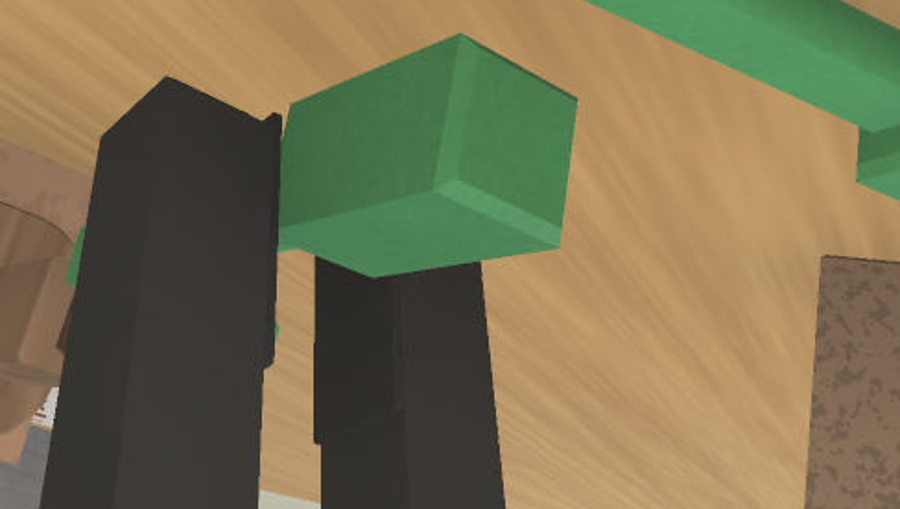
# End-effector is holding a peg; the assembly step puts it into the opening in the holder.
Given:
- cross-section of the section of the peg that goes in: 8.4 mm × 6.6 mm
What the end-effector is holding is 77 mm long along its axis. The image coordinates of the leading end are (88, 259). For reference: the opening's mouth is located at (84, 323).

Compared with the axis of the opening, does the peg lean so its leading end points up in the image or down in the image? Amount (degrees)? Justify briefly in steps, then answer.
Leading end at (88, 259)
50 mm back along its center line: (305, 198)
If it were straight, that would be at (319, 219)
The difference has a component of 22.1 px up in the image
At about 11.26 px/mm, that's 22.1 / 11.26 = 2.0 mm
Its tail end leans asin(2.0 / 50) = 2° that way, so its leading end points down in the image
So: Down, 2 degrees
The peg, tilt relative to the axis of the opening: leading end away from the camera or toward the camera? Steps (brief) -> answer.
If it were straight, the peg would be seen about 24° from end-on
It's seen about 23° from end-on
Its tail end leans 24 - 23 = 1° toward the camera, so its leading end points away from the camera
So: Away
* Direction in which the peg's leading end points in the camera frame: [-0.57, 0.21, 0.80]
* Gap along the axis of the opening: 3.8 mm
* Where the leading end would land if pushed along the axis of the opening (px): (76, 261)
